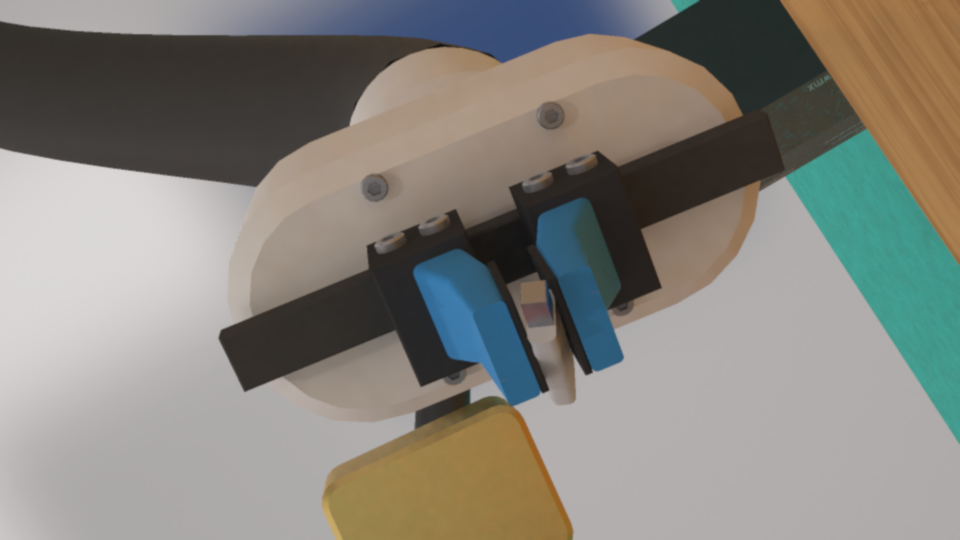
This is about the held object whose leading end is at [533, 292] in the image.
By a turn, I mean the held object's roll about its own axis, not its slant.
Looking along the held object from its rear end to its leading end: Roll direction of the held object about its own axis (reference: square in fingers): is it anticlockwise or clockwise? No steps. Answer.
anticlockwise
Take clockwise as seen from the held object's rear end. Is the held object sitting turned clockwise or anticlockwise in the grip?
anticlockwise
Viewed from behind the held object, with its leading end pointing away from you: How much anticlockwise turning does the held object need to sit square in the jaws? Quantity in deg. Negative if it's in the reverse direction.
-18.8
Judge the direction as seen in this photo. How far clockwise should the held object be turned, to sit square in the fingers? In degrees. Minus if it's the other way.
-18.8
